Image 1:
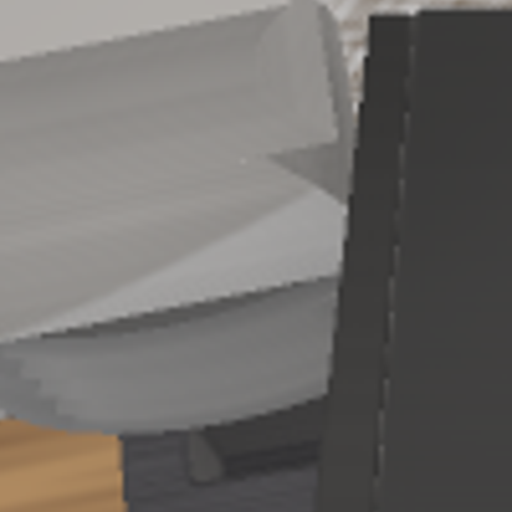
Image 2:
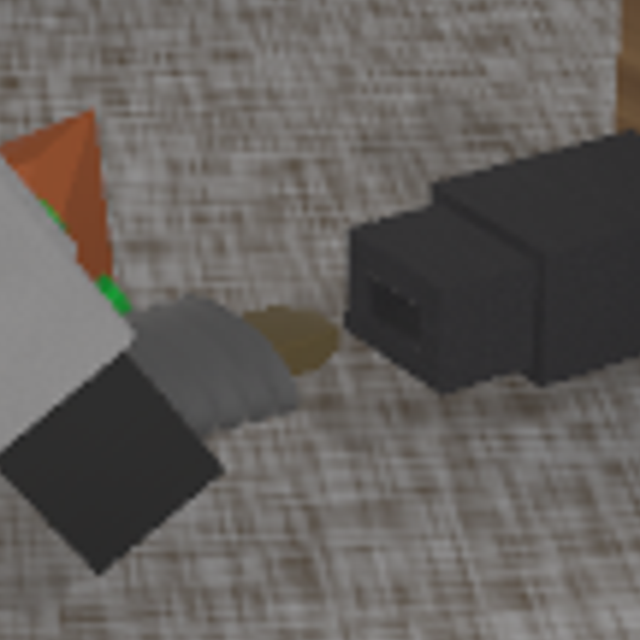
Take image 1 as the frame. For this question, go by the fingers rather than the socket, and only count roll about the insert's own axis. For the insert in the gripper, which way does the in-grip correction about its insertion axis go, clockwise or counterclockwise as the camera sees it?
clockwise
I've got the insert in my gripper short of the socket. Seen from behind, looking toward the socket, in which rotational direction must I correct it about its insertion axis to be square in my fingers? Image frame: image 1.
Clockwise
